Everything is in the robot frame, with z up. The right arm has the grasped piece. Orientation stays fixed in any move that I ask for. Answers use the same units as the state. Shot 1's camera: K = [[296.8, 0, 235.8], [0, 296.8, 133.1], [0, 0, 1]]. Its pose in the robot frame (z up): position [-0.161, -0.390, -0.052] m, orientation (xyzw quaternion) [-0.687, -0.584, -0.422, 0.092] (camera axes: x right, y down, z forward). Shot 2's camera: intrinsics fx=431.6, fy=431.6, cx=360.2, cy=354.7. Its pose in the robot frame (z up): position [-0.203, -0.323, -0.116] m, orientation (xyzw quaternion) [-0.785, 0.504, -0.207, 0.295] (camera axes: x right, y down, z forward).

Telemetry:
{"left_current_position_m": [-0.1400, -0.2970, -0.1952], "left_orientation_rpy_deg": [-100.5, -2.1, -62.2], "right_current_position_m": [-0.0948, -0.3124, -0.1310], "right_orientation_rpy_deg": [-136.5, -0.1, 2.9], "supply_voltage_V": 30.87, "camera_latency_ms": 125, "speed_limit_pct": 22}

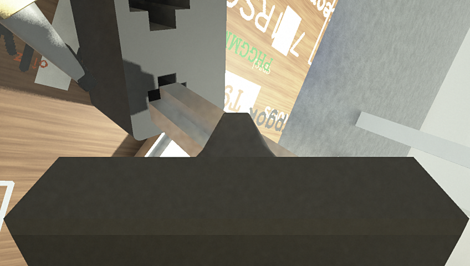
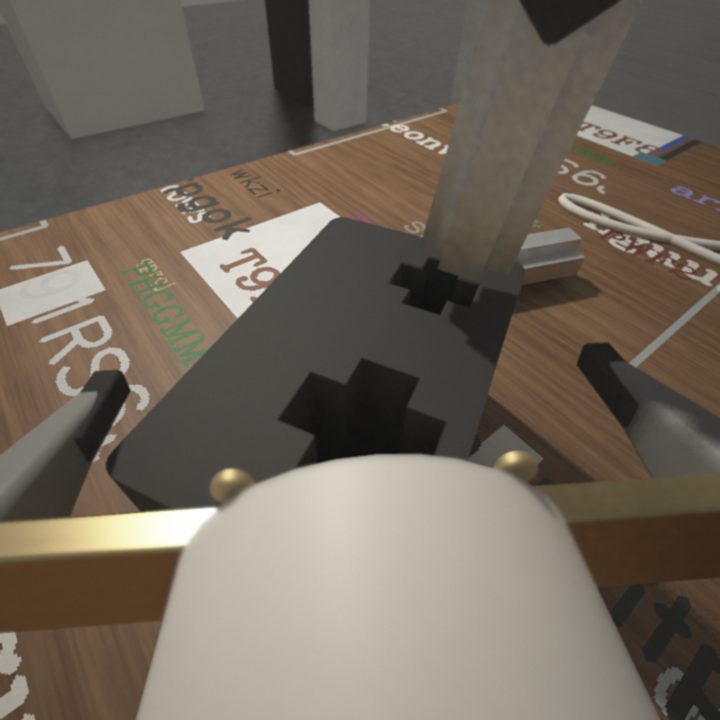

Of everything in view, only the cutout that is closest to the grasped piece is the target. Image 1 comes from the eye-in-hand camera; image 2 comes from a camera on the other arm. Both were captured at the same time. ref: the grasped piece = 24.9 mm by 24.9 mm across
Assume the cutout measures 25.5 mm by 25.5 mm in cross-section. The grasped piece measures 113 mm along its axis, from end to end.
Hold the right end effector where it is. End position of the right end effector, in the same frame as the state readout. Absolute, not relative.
[-0.0948, -0.3124, -0.1310]
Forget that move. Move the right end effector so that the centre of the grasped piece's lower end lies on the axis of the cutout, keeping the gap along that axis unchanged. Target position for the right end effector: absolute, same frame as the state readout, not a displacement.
[-0.0943, -0.3051, -0.1310]
